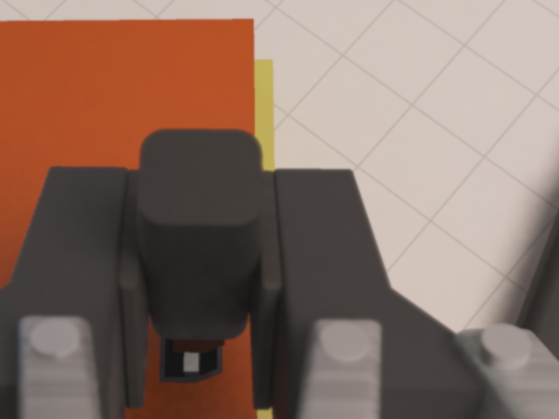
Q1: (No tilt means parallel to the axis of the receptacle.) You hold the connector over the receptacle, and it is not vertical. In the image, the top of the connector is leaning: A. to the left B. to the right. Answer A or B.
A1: B
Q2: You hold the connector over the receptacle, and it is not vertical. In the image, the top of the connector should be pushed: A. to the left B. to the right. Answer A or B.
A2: A
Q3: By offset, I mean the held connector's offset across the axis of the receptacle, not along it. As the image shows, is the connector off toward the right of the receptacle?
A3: Yes
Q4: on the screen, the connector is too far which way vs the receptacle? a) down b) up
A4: b
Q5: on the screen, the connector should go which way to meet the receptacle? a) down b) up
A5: a
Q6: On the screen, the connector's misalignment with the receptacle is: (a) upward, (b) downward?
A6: (a) upward
